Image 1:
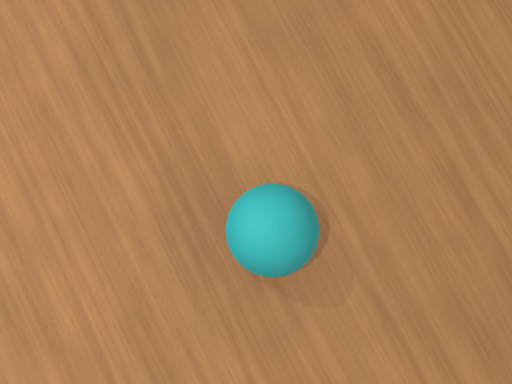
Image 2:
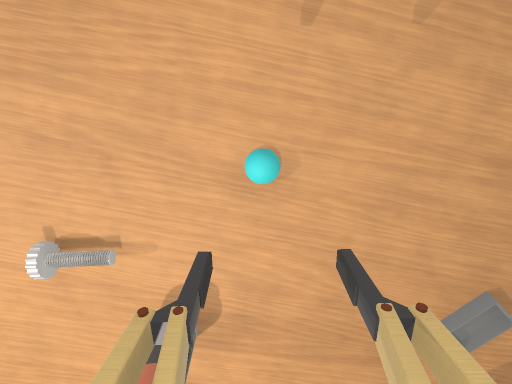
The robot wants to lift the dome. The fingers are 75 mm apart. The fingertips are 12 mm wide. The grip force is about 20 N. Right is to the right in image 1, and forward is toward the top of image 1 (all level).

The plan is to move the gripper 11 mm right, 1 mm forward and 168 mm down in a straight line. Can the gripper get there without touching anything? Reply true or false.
true
